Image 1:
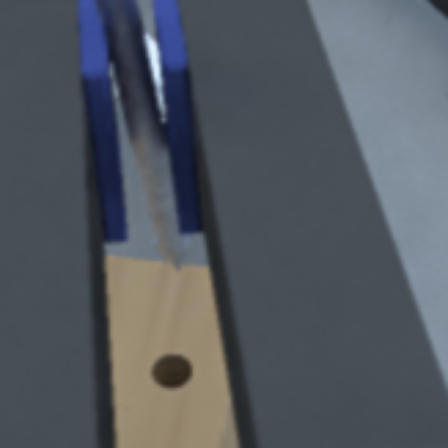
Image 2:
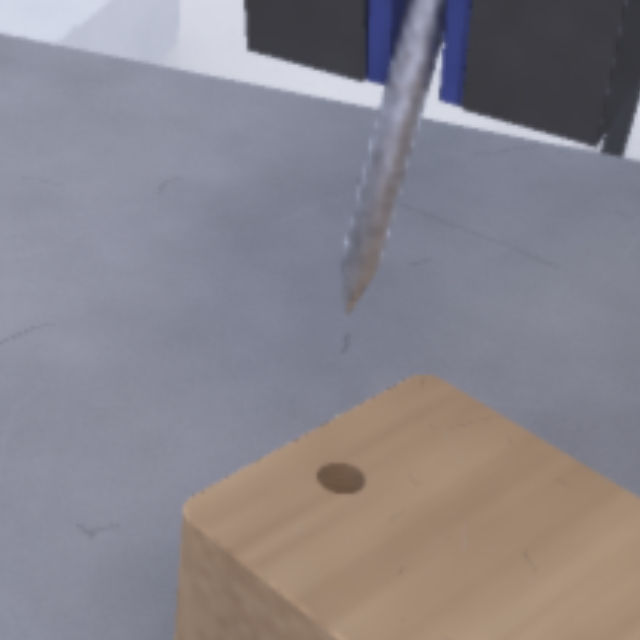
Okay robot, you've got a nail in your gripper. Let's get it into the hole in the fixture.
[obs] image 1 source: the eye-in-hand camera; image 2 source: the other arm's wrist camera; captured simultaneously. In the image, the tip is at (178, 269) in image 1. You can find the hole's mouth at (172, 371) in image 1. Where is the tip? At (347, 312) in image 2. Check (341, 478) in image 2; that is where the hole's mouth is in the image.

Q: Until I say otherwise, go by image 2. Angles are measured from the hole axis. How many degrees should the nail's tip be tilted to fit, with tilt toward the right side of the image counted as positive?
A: 5.1°
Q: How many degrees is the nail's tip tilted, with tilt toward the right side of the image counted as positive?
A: -5.1°
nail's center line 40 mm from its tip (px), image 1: (127, 49)
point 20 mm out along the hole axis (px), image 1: (162, 284)
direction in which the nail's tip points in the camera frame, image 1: [0.07, 0.59, 0.81]
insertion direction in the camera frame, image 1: [0.00, 0.64, 0.77]
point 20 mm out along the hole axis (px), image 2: (366, 332)
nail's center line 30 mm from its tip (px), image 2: (422, 30)
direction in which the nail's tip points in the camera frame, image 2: [-0.13, 0.77, 0.63]
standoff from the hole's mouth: 22.0 mm
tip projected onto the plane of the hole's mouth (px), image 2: (321, 474)
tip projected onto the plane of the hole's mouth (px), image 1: (187, 365)
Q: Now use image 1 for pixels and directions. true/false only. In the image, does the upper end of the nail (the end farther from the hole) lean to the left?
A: true
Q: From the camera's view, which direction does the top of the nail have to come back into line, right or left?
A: Right
